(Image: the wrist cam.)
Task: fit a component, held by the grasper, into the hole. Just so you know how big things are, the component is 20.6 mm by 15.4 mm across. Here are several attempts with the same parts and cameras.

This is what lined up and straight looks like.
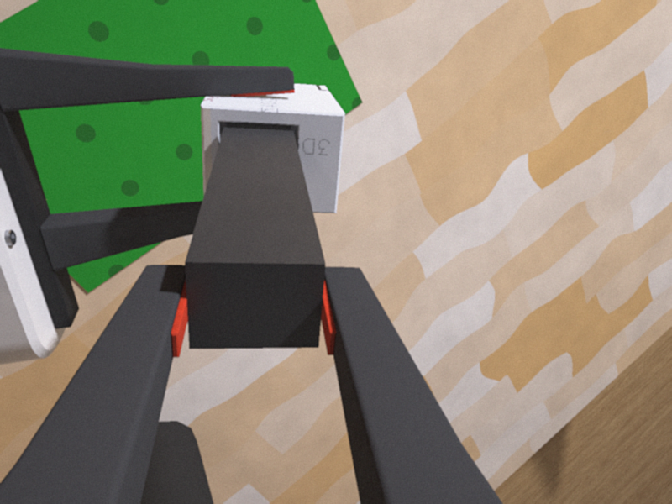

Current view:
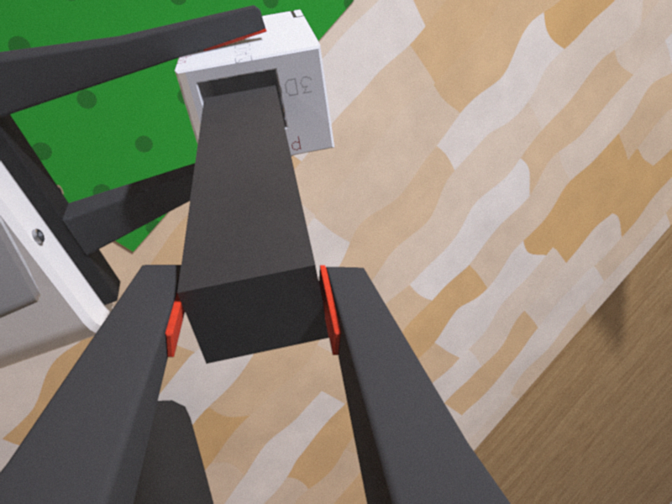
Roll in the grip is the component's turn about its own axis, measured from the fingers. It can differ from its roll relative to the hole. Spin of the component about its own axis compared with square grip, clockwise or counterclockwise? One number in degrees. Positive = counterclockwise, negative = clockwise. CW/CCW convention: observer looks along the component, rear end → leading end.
+13
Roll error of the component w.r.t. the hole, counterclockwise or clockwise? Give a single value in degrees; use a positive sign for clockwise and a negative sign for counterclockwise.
0
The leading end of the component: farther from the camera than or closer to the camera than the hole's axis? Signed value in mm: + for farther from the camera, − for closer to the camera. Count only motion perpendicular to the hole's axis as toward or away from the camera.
+0.8
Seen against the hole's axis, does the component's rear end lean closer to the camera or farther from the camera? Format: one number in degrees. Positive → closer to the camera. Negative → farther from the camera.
0
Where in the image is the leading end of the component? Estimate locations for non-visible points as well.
(246, 117)
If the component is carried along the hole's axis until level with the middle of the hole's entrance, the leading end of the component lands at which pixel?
(245, 108)
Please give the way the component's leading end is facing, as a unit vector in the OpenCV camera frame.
[-0.16, -0.56, 0.81]

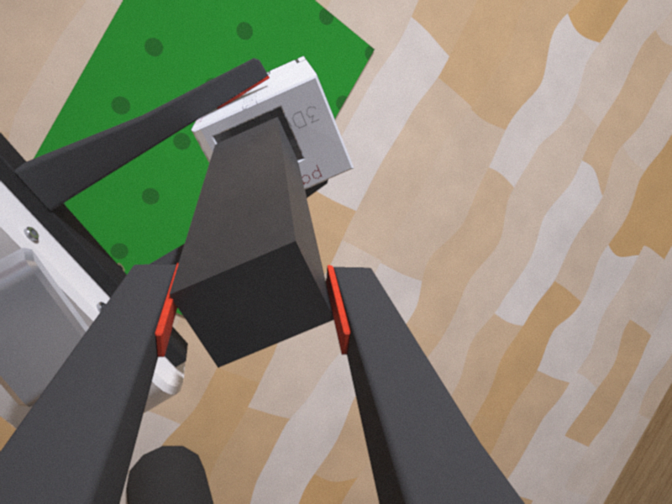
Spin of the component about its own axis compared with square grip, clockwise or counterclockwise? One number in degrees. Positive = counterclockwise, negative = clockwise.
+27
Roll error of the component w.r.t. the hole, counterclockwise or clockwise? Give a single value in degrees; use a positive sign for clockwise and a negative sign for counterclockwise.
0
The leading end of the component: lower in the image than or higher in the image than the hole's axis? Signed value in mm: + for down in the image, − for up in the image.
-0.6
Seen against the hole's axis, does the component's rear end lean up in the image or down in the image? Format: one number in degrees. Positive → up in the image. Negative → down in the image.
0
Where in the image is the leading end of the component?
(257, 153)
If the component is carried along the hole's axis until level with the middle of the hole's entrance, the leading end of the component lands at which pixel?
(257, 146)
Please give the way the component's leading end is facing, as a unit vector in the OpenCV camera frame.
[-0.13, -0.44, 0.89]

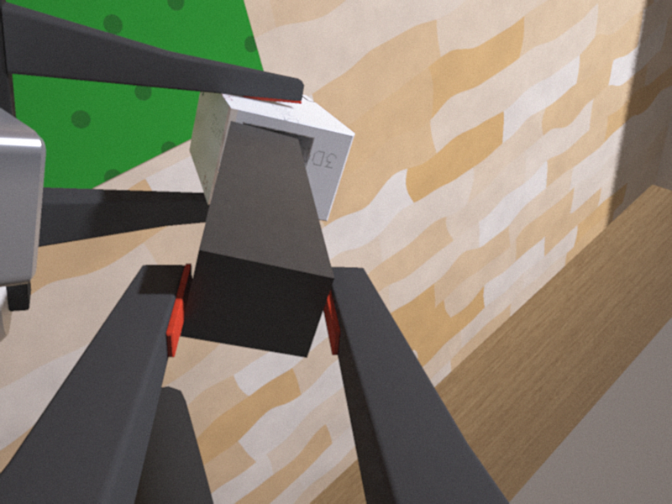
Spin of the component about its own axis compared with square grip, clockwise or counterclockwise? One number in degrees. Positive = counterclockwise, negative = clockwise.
-13
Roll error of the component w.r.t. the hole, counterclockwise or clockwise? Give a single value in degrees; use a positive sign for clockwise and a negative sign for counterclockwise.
0
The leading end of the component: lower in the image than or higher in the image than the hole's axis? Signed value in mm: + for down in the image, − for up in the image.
-4.0
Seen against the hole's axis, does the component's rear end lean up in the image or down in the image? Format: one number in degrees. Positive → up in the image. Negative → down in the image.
+4
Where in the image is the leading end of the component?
(258, 154)
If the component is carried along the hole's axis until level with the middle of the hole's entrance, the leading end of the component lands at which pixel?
(254, 148)
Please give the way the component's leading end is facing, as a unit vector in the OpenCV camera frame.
[-0.13, -0.44, 0.89]

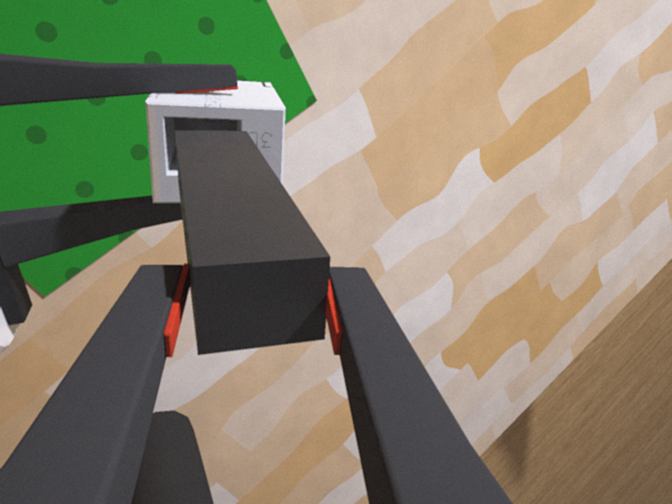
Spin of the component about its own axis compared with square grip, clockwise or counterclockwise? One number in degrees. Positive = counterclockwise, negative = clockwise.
+1
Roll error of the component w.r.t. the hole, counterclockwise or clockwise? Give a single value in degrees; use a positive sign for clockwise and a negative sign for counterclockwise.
-1
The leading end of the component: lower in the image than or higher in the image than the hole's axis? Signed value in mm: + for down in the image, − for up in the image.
-0.3
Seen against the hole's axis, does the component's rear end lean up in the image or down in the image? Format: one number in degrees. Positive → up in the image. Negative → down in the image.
0
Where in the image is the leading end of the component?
(212, 156)
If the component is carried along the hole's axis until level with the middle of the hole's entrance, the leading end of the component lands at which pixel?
(212, 146)
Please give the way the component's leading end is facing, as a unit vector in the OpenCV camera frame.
[-0.30, -0.42, 0.86]

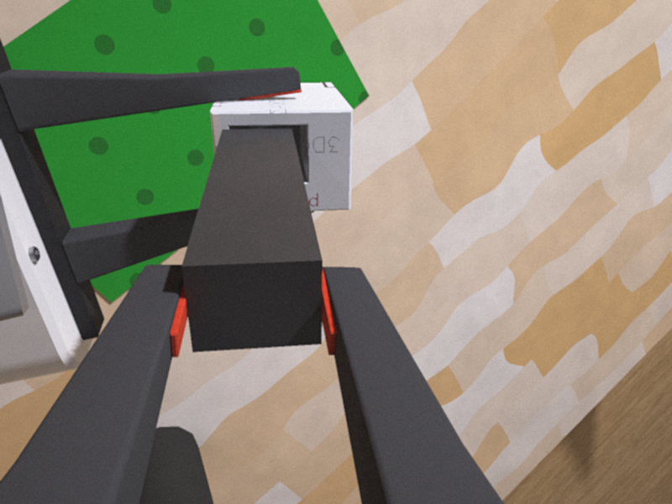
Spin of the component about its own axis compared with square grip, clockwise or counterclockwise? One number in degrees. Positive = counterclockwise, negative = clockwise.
+4
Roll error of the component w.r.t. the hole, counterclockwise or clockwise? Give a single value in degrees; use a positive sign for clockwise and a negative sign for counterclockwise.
0
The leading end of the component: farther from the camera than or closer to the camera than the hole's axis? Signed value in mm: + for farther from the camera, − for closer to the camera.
-0.7
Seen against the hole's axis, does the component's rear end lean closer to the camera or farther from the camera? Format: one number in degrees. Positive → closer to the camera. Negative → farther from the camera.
0
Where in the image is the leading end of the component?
(258, 154)
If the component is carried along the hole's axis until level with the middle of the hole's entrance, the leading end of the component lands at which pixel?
(258, 153)
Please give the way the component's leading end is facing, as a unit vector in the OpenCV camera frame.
[-0.13, -0.44, 0.89]

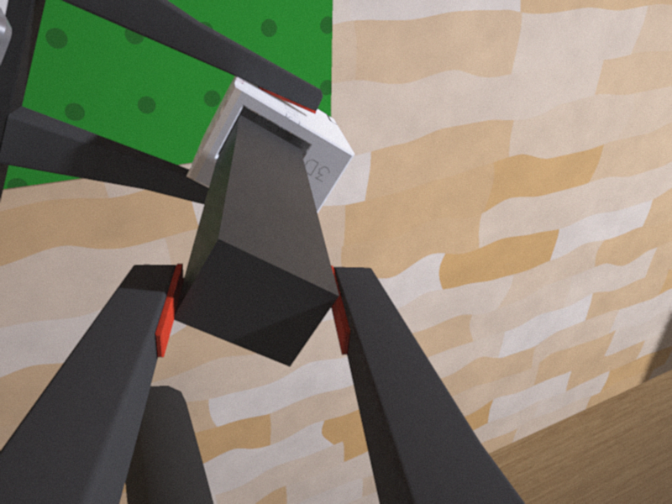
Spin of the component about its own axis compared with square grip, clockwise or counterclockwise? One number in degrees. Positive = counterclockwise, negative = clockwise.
-27
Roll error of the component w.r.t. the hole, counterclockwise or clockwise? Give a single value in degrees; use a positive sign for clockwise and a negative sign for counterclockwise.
0
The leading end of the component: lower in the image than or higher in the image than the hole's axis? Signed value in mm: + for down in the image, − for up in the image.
-0.1
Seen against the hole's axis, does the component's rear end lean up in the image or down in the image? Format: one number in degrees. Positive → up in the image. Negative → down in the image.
0
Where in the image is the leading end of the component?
(259, 154)
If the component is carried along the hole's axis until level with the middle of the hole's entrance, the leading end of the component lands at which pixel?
(259, 151)
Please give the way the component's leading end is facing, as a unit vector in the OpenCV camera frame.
[-0.13, -0.44, 0.89]
